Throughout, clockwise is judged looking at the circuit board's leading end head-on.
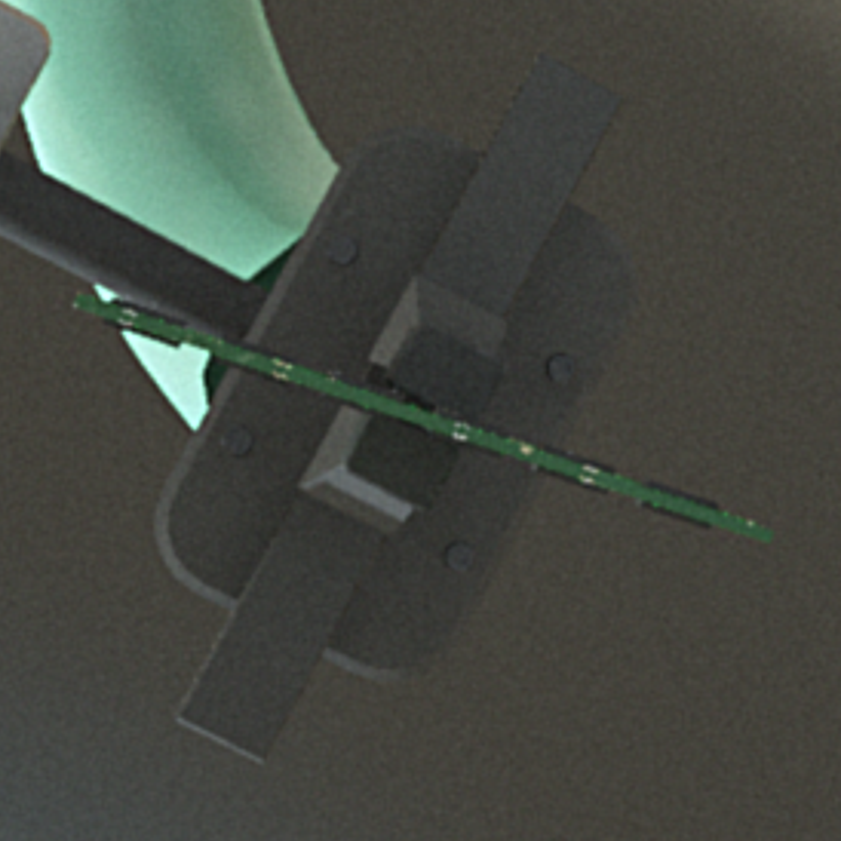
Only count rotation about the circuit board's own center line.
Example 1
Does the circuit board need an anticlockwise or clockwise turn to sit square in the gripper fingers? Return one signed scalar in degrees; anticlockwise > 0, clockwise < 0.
-9
